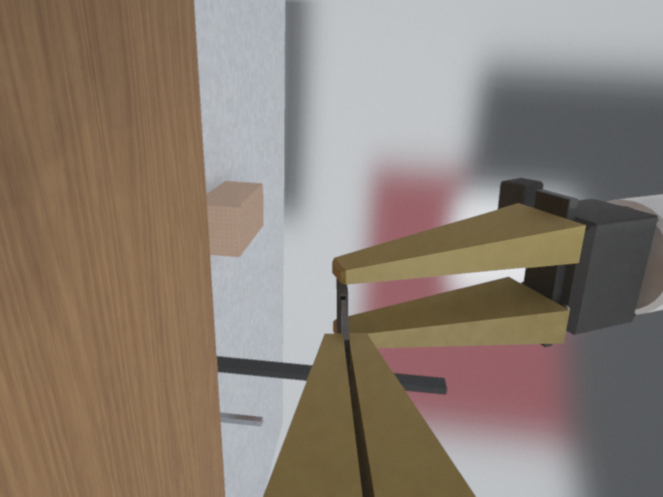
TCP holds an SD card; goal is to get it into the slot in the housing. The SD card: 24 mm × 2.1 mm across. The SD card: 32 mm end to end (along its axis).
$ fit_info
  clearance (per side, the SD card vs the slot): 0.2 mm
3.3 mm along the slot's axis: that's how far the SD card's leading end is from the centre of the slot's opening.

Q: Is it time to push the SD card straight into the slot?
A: Yes. It's lined up and straight, so guide it straight in.

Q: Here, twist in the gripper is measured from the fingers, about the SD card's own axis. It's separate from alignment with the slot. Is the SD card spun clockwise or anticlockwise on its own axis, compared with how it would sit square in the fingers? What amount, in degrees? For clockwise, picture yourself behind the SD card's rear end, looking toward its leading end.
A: 0°
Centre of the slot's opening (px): (343, 320)
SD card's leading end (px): (343, 324)
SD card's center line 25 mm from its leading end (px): (345, 356)
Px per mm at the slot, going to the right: 2.2
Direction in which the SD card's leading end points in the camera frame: [-0.02, -0.33, 0.94]
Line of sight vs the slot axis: 29°
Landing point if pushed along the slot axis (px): (343, 320)
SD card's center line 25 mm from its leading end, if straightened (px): (345, 356)
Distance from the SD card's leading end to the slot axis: 0.0 mm
